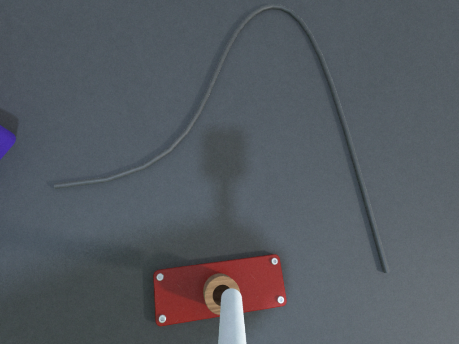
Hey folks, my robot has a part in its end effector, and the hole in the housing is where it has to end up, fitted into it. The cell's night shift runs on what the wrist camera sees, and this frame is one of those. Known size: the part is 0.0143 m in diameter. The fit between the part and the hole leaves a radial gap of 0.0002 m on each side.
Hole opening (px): (222, 295)
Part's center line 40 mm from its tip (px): (232, 333)
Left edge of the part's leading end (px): (221, 298)
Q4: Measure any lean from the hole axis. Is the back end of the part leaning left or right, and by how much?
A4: Left, 7°
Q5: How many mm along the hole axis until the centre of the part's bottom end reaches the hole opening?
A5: Hard to tell from nearly end-on: probably 3 to 25 mm. A look from the side would help.
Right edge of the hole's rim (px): (232, 295)
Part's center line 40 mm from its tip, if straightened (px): (241, 311)
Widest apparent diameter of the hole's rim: 22 px
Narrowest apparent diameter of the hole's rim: 20 px
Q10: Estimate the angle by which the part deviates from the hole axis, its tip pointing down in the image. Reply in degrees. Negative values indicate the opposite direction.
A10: -16
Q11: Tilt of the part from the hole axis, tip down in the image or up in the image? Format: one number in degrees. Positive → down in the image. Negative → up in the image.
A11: -16
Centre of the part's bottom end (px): (231, 298)
